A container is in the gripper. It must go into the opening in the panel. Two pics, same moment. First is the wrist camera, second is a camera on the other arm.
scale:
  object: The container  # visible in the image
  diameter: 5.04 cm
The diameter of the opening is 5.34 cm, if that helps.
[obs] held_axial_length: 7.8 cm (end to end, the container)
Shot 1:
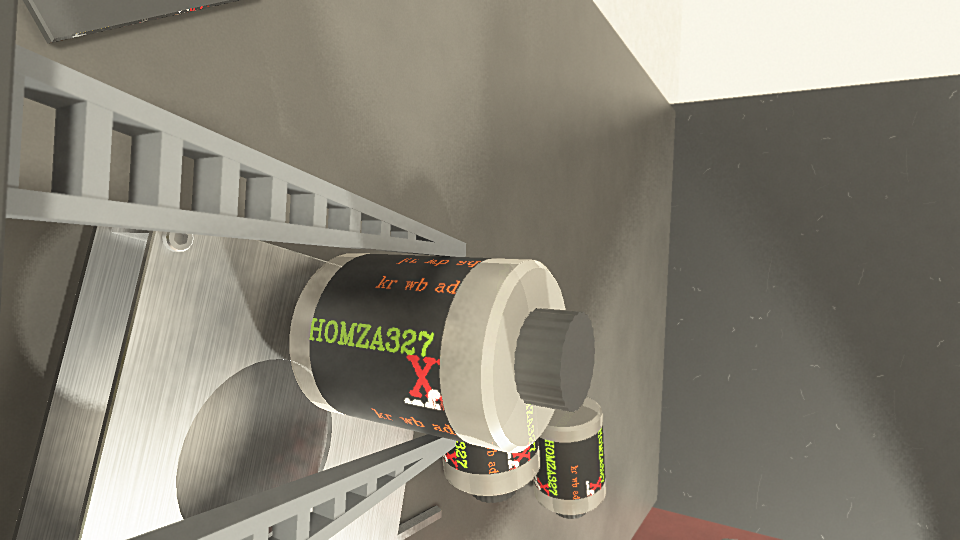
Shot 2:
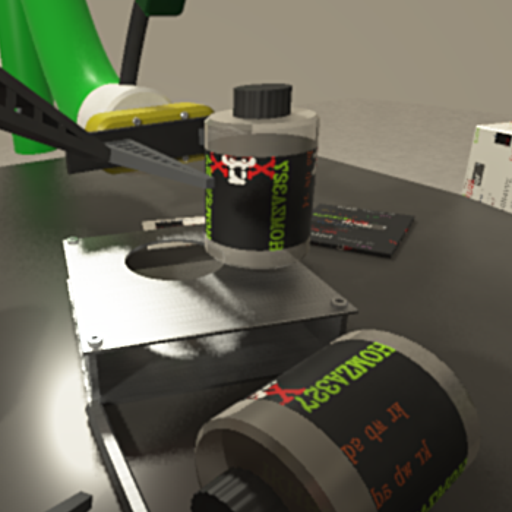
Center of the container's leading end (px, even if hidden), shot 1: (347, 331)
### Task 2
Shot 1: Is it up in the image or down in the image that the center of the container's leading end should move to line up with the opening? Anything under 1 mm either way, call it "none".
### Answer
Down
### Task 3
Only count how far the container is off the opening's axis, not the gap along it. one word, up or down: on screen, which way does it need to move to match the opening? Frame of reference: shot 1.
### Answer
down
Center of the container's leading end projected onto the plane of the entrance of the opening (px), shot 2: (255, 261)
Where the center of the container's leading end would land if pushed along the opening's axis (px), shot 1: (331, 329)
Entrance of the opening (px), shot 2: (174, 258)
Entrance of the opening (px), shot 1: (265, 451)
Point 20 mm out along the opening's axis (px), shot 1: (314, 466)
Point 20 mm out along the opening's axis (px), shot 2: (173, 222)
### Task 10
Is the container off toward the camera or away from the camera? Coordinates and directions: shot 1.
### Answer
away from the camera
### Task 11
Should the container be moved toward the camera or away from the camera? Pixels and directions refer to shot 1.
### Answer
toward the camera
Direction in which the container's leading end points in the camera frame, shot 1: [-0.87, -0.04, 0.50]
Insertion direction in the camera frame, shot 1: [-0.87, -0.04, 0.50]
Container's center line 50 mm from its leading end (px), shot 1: (481, 348)
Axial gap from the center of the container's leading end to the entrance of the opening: 7 mm
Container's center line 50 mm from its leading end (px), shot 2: (259, 150)
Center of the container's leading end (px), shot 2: (255, 249)
